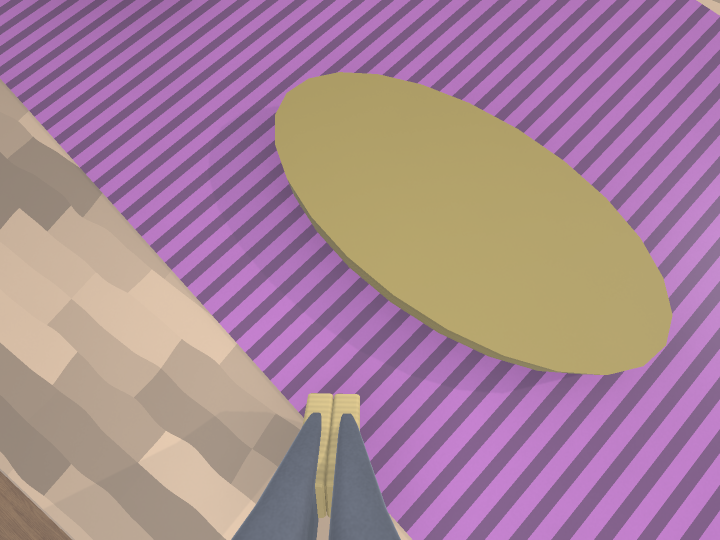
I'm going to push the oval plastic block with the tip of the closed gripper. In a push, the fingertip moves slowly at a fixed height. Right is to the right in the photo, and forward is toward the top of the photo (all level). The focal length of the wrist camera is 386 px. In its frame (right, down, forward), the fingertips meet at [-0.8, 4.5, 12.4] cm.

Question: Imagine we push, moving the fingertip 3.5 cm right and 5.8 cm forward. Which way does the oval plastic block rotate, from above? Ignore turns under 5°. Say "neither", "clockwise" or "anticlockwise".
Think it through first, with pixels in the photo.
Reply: The push goes from [334, 409] to [435, 238].
In the photo, it goes mostly up.
The center of mass is at [454, 215].
The push's line passes through the center of mass.
Pushing up, through the center of mass, slides it with almost no turn.
Answer: neither
